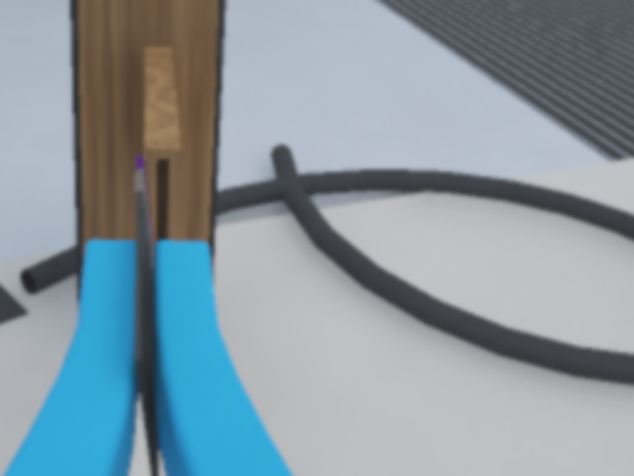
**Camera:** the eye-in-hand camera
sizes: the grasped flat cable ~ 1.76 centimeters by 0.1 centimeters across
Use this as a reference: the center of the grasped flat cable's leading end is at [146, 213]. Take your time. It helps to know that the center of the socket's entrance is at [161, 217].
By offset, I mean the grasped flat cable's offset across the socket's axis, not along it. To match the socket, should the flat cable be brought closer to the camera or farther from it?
Farther
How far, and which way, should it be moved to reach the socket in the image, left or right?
2 mm right
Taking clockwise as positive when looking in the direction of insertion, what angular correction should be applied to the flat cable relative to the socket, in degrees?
7°
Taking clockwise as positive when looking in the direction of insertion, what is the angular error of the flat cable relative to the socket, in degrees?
-7°
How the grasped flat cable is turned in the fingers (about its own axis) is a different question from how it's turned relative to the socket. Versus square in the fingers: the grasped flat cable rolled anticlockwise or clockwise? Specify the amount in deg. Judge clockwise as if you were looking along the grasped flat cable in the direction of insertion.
7 degrees anticlockwise
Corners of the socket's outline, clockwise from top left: [156, 159], [169, 159], [166, 272], [155, 272]
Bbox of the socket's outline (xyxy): [155, 159, 169, 272]
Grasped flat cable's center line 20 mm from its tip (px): [147, 298]
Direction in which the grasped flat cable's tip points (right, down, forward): [0.03, -0.41, 0.91]
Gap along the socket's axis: 5 mm
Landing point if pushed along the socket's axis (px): [146, 197]
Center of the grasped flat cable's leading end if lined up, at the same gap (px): [162, 234]
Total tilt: 0 degrees
